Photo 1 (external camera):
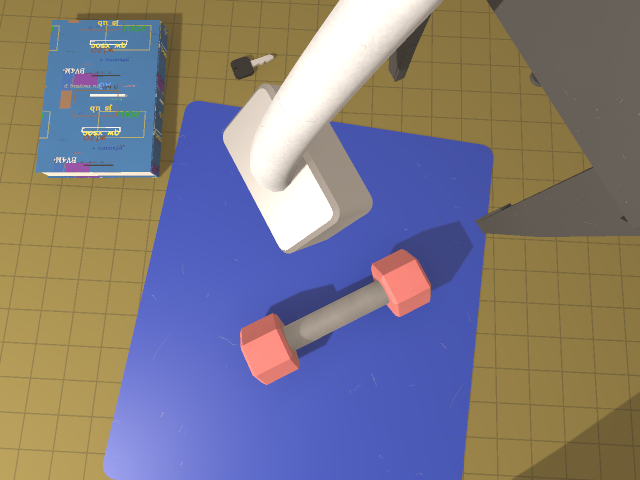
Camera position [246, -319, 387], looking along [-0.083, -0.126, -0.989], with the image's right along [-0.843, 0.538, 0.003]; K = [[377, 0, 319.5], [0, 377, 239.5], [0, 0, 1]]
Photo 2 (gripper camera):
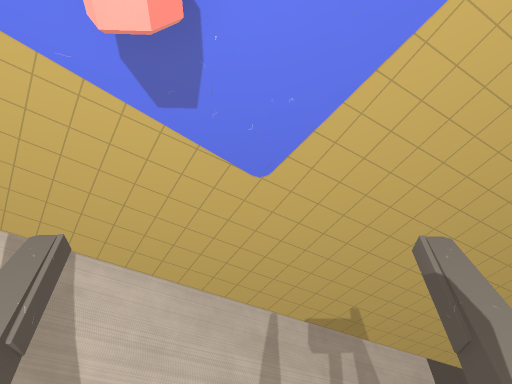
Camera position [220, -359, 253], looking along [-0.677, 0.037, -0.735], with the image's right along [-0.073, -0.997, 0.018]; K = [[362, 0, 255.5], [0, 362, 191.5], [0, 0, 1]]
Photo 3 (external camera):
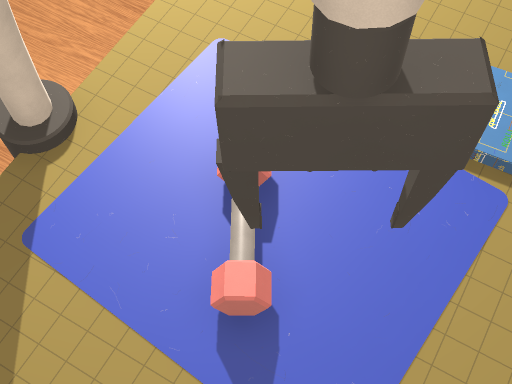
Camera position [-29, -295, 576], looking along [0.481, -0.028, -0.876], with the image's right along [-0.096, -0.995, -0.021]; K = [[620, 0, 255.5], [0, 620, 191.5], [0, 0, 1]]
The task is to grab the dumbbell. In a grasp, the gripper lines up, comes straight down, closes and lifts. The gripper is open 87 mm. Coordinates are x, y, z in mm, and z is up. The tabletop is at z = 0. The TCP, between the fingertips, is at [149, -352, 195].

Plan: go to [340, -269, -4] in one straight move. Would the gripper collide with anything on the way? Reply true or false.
true
